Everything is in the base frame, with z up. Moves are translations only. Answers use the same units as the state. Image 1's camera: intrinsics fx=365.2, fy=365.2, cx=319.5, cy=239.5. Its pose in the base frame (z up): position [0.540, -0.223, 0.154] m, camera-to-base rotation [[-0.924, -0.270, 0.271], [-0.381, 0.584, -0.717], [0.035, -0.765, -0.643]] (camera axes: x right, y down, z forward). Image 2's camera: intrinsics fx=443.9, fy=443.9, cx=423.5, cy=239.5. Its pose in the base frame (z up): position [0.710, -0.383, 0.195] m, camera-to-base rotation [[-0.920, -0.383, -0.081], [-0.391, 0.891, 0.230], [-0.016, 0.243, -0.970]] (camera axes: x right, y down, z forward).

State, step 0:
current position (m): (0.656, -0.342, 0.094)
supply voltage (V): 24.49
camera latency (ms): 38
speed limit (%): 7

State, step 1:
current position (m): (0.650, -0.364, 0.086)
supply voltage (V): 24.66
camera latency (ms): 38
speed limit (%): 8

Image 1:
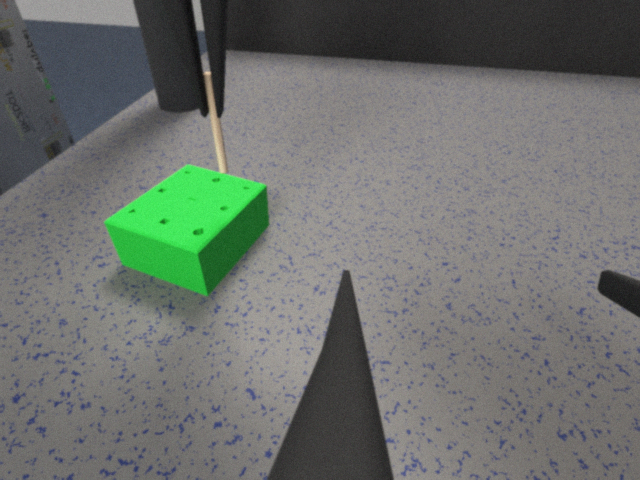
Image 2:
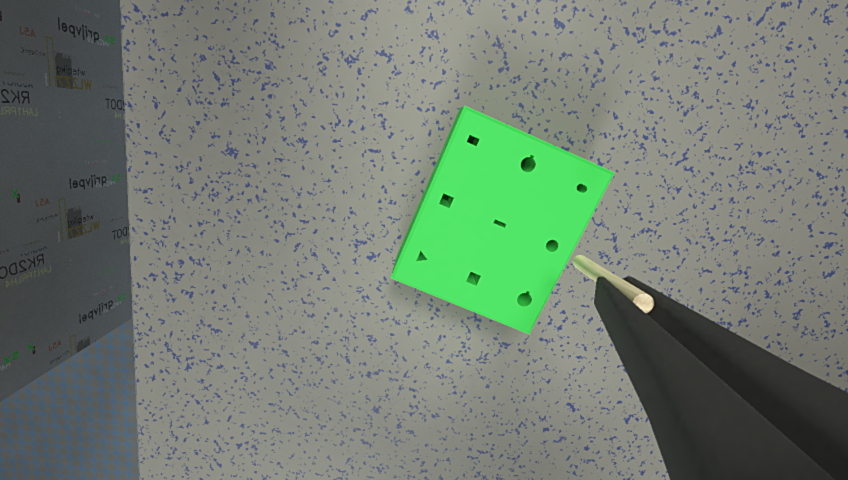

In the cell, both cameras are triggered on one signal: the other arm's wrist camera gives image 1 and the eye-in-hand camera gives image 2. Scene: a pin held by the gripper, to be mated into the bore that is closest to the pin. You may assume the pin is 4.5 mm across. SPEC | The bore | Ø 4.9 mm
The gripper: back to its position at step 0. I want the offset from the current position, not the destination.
(0.006, 0.022, 0.008)
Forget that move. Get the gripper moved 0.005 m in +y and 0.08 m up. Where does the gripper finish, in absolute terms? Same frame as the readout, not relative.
(0.650, -0.359, 0.166)
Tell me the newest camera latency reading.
38 ms
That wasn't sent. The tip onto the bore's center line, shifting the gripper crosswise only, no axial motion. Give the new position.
(0.652, -0.362, 0.086)
